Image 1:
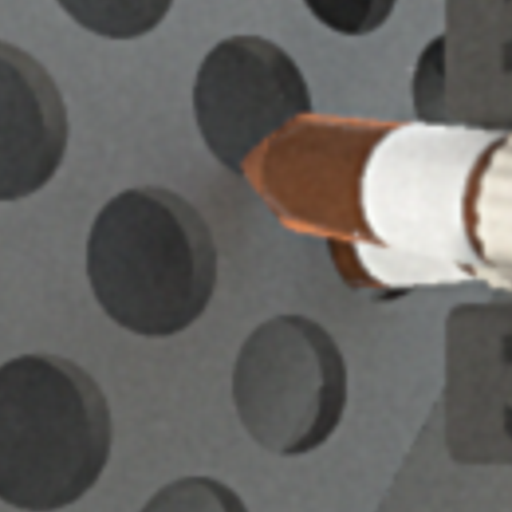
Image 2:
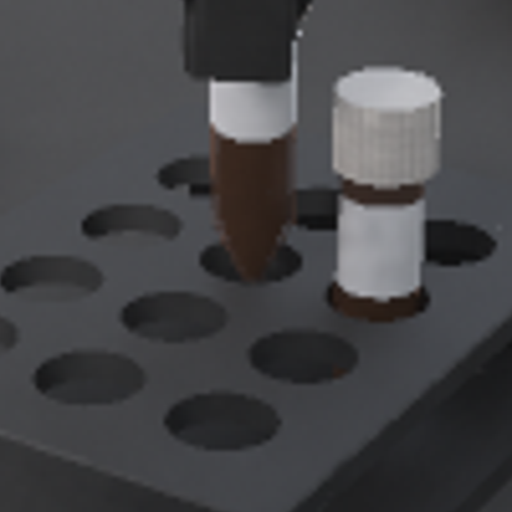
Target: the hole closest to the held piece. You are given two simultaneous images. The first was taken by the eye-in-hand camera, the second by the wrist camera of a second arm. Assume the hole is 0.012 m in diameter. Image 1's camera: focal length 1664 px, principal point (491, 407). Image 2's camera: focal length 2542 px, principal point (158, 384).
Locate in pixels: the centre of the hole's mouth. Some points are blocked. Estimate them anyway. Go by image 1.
(254, 107)
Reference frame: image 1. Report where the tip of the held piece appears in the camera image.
(254, 165)
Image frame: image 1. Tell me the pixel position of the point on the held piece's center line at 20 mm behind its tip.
(399, 186)
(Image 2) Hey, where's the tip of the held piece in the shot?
(252, 277)
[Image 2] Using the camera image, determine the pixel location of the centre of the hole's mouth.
(251, 260)
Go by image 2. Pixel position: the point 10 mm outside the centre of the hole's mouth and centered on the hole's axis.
(253, 181)
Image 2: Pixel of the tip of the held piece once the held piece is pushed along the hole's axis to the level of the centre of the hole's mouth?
(252, 279)
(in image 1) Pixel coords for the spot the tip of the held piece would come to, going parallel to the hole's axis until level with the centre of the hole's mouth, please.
(252, 165)
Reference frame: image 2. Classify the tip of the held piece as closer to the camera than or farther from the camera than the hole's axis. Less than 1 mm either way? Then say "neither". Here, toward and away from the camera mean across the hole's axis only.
closer
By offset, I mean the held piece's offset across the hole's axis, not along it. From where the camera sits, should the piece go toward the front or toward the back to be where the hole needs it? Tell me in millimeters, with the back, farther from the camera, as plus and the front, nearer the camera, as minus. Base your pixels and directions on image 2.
+5 mm
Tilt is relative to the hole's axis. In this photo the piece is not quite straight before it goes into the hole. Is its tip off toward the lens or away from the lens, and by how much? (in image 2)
Away from the lens, 11°
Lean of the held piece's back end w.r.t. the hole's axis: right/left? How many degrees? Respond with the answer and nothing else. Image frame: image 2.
1° left
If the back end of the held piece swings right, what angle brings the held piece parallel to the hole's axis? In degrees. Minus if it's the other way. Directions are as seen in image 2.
1
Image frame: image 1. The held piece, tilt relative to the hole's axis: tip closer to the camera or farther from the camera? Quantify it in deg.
5° farther
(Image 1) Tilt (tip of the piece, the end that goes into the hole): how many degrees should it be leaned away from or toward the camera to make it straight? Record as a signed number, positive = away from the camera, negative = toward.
-5°
